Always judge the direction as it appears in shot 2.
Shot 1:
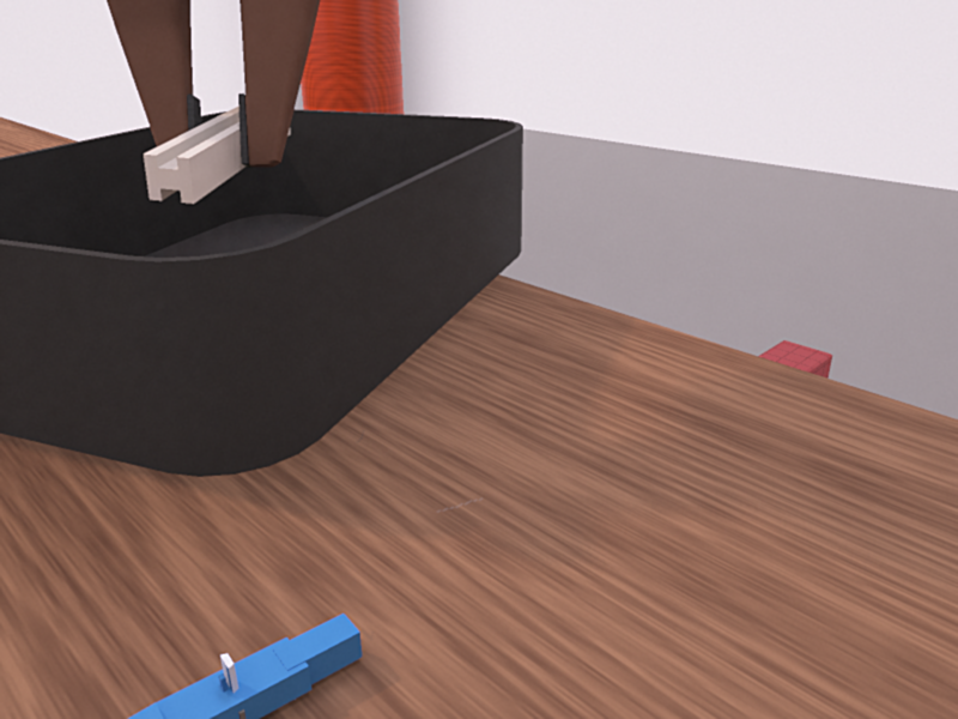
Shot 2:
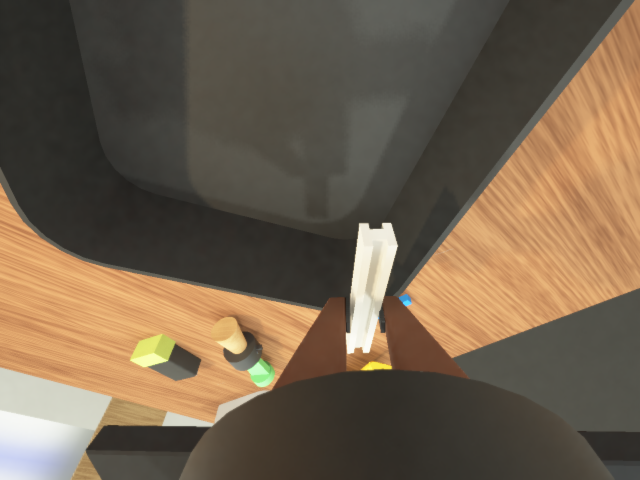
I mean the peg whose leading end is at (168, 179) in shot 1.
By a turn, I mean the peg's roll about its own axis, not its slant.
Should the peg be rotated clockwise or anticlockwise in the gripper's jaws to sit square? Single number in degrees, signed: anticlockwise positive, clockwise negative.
-5

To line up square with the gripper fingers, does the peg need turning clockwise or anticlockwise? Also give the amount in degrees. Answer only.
5° clockwise
